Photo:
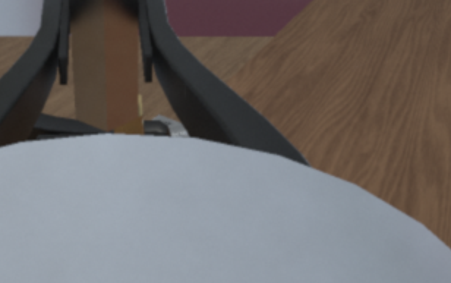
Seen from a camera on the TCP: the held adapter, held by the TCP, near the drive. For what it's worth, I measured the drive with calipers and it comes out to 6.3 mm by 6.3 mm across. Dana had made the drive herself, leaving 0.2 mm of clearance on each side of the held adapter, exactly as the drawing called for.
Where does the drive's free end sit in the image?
[126, 106]

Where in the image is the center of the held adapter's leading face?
[106, 106]

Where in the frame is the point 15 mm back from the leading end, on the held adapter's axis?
[105, 54]

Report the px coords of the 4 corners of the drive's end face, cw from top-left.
[111, 96], [141, 94], [142, 116], [112, 118]

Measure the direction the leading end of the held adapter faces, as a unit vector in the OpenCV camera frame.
[0.05, 0.78, 0.62]

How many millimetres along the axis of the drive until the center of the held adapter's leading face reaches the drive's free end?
0.5 mm

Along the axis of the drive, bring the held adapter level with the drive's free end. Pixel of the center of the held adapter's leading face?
[106, 108]

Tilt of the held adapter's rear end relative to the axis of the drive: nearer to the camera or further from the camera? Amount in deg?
0 degrees

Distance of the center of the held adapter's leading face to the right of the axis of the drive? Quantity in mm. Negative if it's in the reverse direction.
-4.3
